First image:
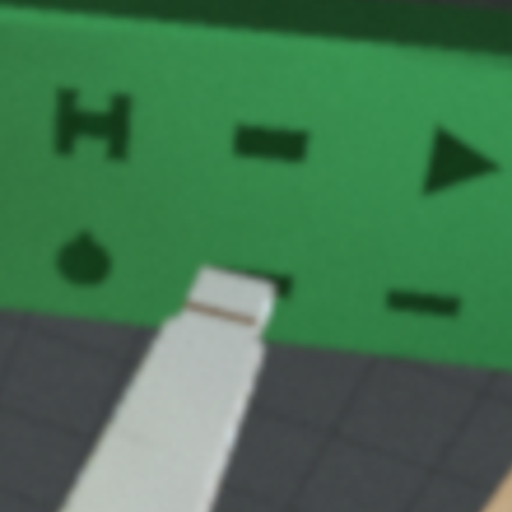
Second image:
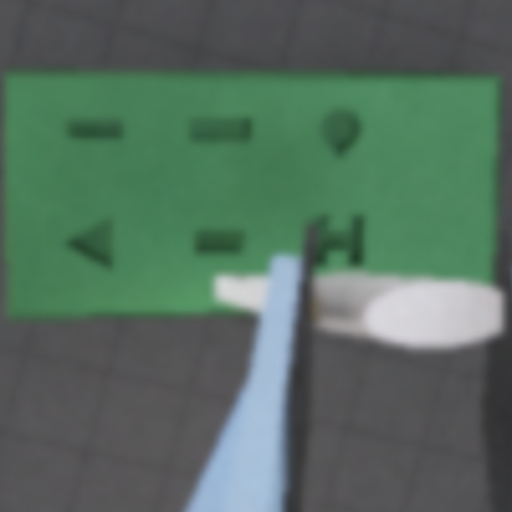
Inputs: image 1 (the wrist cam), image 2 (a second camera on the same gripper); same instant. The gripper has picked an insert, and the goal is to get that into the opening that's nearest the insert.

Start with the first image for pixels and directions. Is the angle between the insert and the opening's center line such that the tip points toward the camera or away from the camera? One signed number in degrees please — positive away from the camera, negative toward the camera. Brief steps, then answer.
Tip at (237, 286)
20 mm back along its center line: (172, 433)
If it were straight, that would be at (217, 415)
The difference has a component of 29.0 px away from the camera
At about 8.72 px/mm, that's 29.0 / 8.72 = 3.3 mm
Its back end leans asin(3.3 / 20) = 9° that way, so its tip points toward the camera
Answer: -9
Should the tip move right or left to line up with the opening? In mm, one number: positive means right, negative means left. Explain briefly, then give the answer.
Tip at (237, 286), opening at (270, 143)
Gap along the axis ≈ 29.5 mm
Pushed straight in, it lands at (261, 132)
Its miss has a component of 10.5 px left
Scale that way ≈ 9.3 px/mm
Offset = 10.5 / 9.3 = 1.1 mm
Answer: 1.1
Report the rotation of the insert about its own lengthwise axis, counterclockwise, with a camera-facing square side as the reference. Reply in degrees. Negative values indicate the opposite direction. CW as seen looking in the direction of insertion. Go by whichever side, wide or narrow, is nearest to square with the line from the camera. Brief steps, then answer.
Across its tip, its midline runs from (202, 278) to (272, 295)
Square to the camera, that would run from (203, 272) to (271, 301)
So it's rolled about 13° counterclockwise
Answer: 13
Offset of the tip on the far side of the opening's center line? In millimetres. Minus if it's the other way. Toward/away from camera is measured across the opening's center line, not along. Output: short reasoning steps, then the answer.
Tip at (237, 286), opening at (270, 143)
Gap along the axis ≈ 29.5 mm
Pushed straight in, it lands at (261, 132)
Its miss has a component of 10.2 px toward the camera
Scale that way ≈ 8.18 px/mm
Offset = 10.2 / 8.18 = 1.2 mm
Answer: -1.2
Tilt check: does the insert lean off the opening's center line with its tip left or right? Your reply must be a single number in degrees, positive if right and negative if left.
11
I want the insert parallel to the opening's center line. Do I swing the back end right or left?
Right
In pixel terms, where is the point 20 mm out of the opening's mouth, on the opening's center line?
(255, 244)
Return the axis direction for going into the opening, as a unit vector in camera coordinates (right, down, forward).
[0.20, -0.66, 0.72]
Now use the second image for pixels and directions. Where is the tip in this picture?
(240, 287)
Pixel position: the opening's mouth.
(219, 241)
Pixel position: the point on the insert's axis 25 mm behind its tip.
(294, 294)
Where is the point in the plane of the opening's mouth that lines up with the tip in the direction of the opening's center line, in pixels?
(226, 249)
